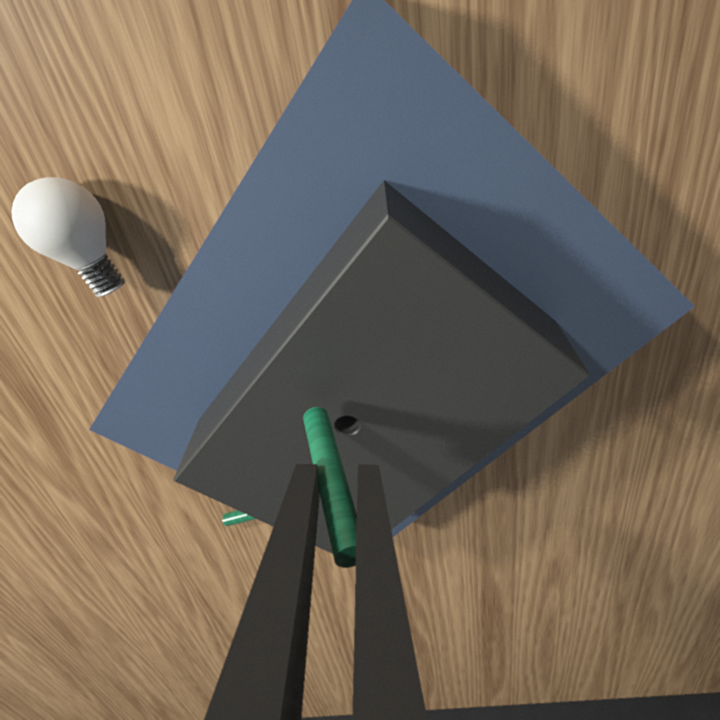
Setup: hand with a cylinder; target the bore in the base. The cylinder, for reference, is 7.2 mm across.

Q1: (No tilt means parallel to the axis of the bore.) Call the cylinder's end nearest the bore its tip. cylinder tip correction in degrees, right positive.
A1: 13.8
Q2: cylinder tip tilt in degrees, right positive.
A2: -13.8
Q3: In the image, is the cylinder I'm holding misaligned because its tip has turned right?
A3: No
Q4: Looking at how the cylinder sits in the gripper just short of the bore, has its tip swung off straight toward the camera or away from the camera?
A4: Its tip has swung 1.9° away from the camera.
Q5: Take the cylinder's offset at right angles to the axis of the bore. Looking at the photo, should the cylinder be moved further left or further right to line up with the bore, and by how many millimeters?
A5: Further right, 9.5 mm
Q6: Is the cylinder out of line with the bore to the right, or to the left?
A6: left
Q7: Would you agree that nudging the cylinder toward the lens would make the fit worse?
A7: Yes
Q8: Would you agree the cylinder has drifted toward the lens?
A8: Yes
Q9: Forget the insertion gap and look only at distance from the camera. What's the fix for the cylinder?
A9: Move it away from the camera.
